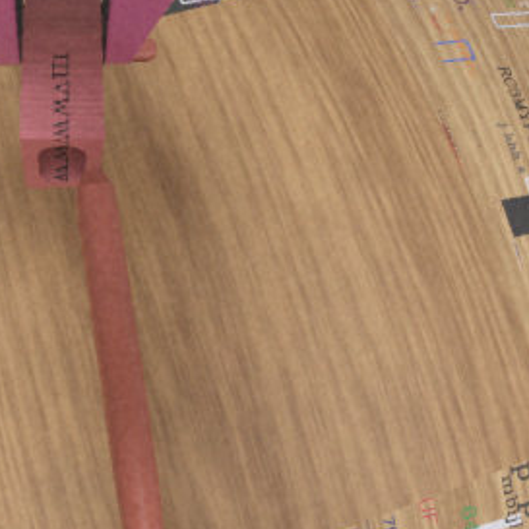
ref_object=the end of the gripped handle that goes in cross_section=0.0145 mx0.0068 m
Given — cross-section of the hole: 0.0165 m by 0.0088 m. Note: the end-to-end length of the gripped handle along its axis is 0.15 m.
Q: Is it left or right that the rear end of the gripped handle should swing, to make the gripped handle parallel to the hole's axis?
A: Left
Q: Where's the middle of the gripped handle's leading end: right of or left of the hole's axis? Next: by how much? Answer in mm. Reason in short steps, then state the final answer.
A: Leading end at (92, 178), hole at (62, 164)
Gap along the axis ≈ 2.7 mm
Pushed straight in, it lands at (92, 165)
Its miss has a component of 29.9 px right
Scale that way ≈ 5.39 px/mm
Offset = 29.9 / 5.39 = 5.5 mm
So: Right, 5.5 mm
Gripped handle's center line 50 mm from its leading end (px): (131, 450)
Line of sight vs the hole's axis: 66 deg
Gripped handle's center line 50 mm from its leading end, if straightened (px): (97, 453)
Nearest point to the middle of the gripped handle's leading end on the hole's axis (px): (62, 177)
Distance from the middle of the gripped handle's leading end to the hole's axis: 5.6 mm
